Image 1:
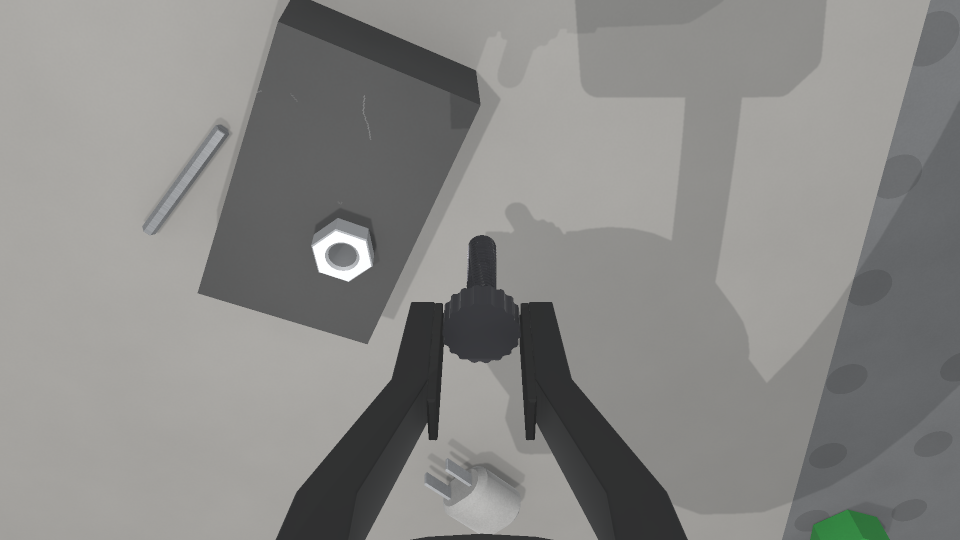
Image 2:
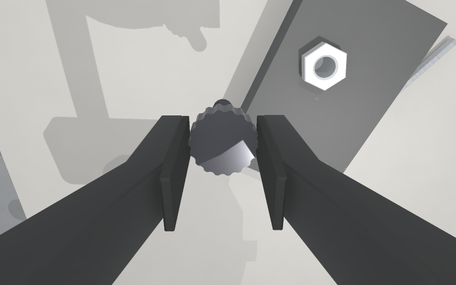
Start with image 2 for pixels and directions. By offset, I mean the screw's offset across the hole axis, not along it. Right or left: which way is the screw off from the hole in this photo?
It's off to the left.
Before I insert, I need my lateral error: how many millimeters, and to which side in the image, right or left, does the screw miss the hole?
42 mm, left
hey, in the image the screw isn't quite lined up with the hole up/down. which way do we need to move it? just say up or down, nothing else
up
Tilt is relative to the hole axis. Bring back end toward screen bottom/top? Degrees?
Toward screen bottom, 2°
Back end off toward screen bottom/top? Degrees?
Toward screen top, 2°
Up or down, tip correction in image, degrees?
Up 2°
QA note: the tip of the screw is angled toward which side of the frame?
Left
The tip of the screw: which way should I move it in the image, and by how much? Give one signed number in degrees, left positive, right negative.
-3°
